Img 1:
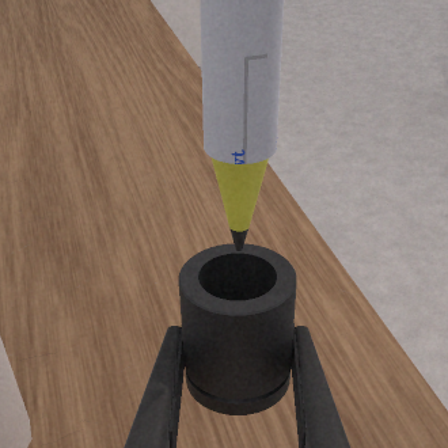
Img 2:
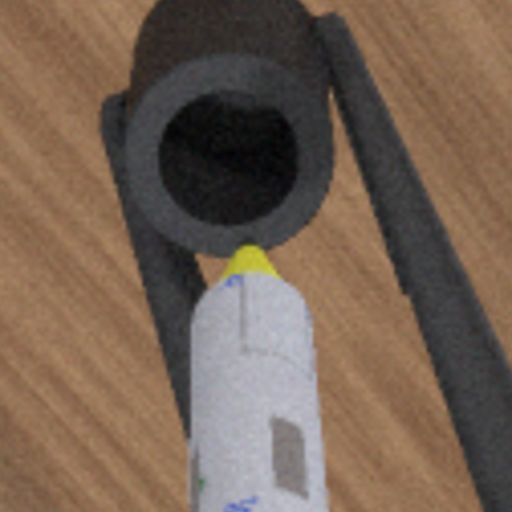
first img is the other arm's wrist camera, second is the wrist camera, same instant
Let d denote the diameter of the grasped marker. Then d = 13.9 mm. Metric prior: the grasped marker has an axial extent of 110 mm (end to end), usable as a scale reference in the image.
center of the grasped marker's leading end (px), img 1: (239, 249)
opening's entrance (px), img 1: (237, 275)
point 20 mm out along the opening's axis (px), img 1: (237, 200)
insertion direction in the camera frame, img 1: [0.00, 0.76, 0.65]
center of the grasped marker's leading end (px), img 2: (248, 240)
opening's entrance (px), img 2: (228, 159)
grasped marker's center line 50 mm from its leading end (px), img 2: (255, 443)
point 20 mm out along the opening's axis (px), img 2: (228, 225)
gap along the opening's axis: 0.0117 m
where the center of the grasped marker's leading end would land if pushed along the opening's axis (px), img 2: (248, 202)
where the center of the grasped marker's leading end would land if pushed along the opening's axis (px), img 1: (239, 292)
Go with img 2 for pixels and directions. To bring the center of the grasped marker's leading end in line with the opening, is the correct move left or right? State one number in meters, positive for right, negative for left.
-0.0025
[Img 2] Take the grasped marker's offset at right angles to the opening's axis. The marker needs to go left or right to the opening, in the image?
Left
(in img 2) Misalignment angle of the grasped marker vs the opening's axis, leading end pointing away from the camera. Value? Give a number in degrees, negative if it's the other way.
0
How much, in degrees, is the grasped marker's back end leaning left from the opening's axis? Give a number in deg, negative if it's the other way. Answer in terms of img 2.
-1
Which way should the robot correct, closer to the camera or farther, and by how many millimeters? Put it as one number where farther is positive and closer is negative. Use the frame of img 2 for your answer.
-5.7 mm
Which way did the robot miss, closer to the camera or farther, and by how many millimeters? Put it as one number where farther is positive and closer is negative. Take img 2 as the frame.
+5.7 mm
